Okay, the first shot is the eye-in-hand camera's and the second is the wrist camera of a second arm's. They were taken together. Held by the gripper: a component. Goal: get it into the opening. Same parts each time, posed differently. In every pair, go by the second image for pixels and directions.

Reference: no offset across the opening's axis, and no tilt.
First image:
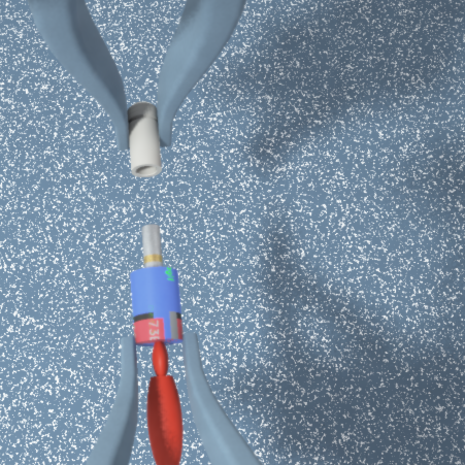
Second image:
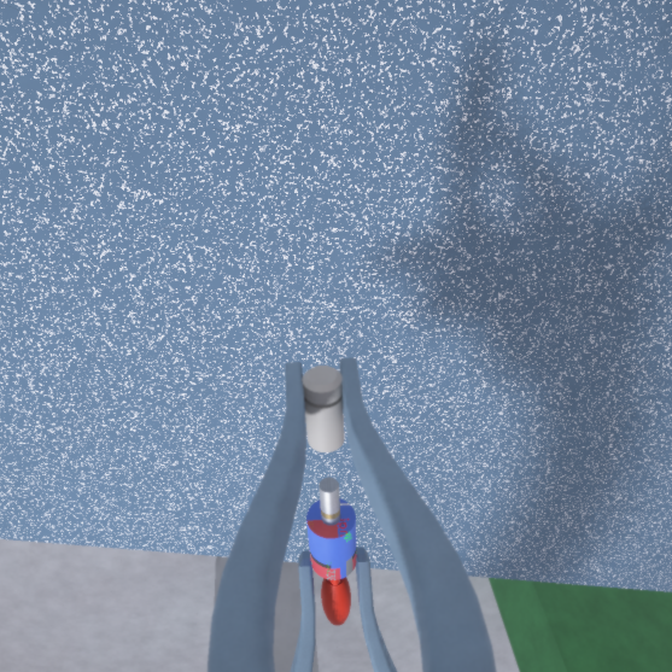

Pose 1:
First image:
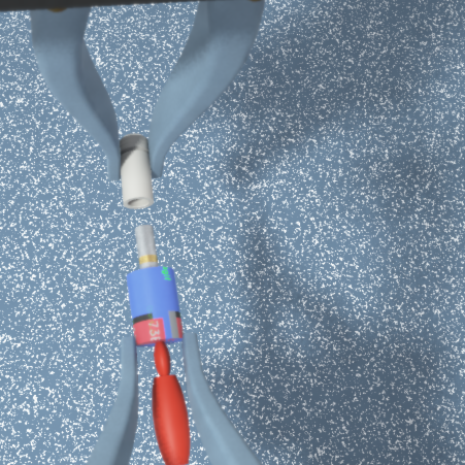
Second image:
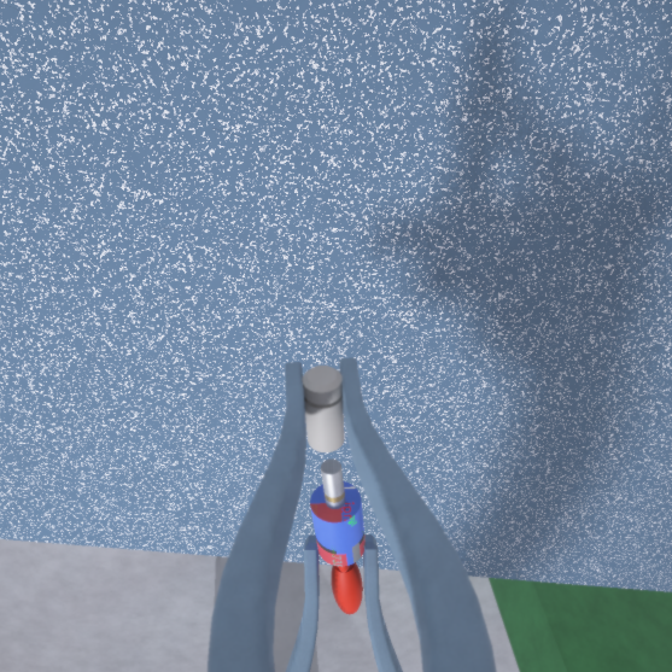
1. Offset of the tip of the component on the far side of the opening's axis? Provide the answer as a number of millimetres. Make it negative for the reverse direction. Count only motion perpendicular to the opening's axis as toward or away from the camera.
-2
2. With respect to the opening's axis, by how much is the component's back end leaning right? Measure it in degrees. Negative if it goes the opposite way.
3
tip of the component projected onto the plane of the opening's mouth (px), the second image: (329, 443)

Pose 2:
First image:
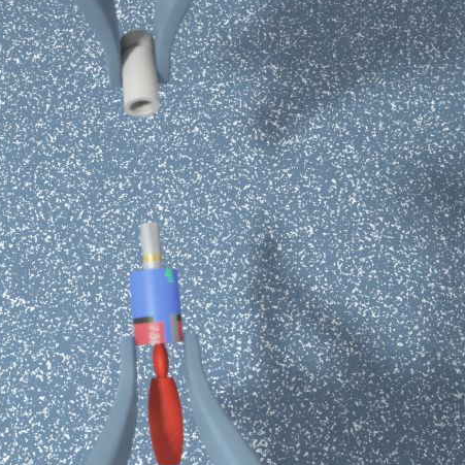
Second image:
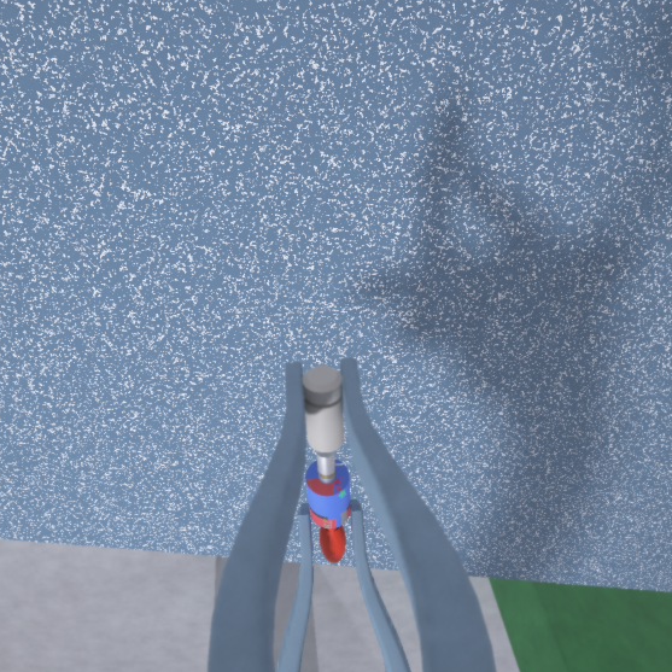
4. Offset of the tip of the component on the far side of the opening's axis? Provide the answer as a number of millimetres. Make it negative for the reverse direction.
21
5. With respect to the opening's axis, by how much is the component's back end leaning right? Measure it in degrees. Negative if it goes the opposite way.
1
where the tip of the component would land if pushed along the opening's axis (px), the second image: (321, 387)

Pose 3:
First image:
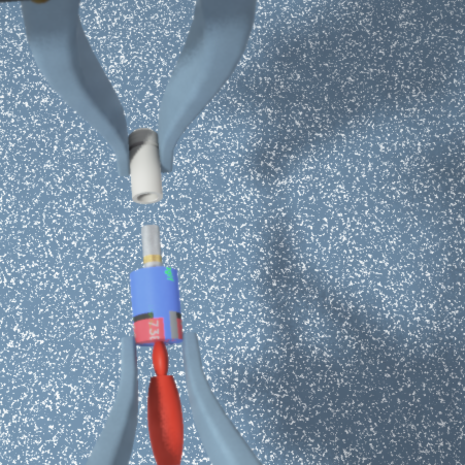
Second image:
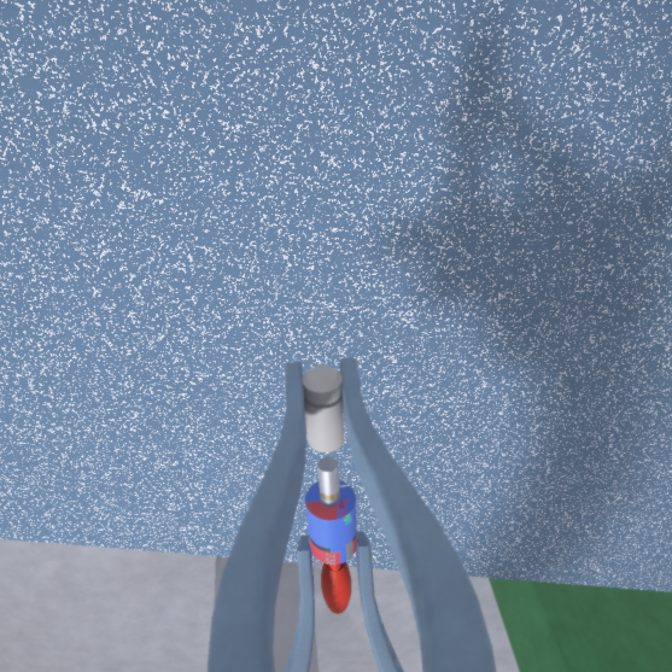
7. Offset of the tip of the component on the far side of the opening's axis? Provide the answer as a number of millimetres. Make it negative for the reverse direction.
0
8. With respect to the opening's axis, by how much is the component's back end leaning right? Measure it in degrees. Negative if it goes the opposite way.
0
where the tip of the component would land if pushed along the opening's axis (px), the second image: (326, 439)

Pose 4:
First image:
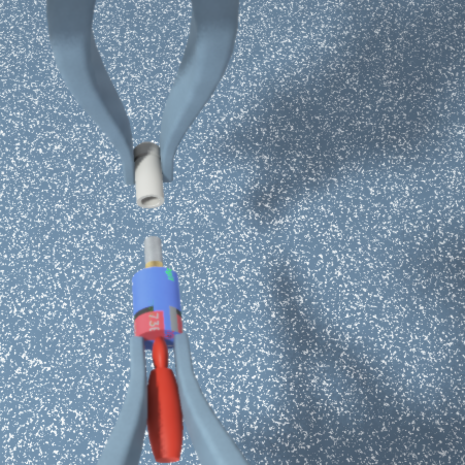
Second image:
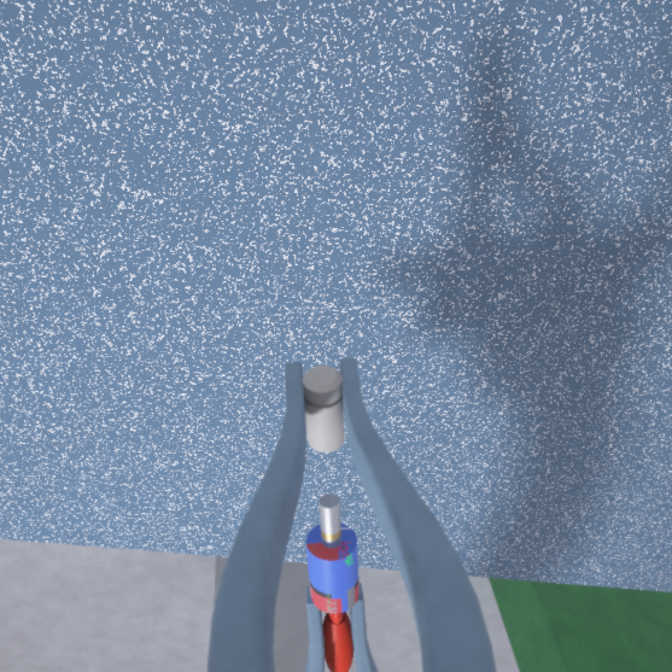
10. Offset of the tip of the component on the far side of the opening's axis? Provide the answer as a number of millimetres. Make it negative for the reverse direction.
-6
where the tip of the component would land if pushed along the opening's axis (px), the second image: (326, 456)

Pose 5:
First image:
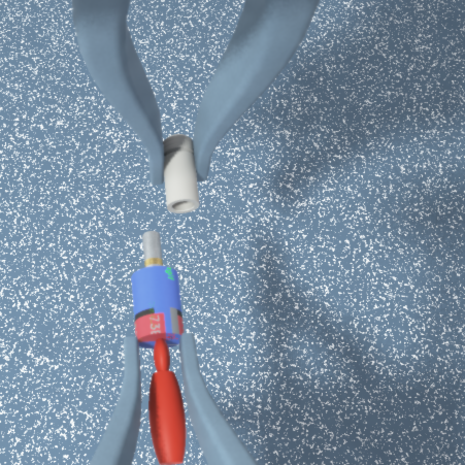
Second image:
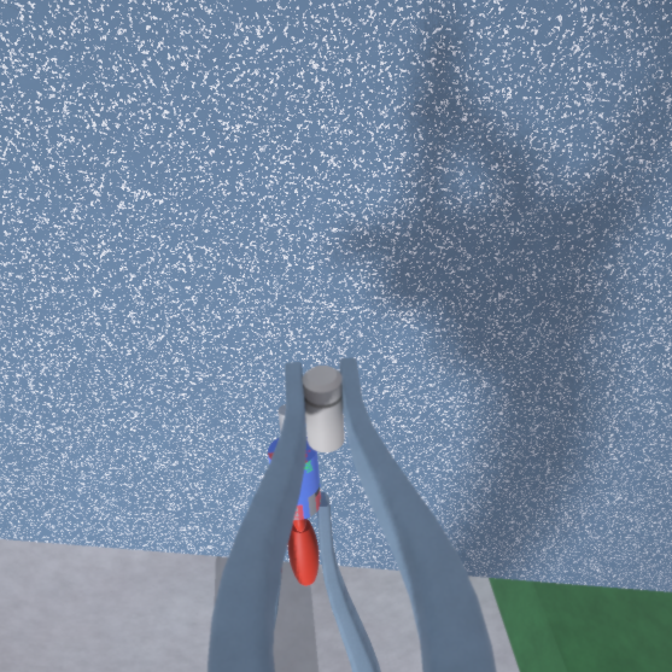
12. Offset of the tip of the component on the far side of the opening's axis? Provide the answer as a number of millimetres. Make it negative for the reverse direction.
16
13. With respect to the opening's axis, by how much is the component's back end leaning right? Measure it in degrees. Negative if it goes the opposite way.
0
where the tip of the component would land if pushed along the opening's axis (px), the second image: (287, 403)
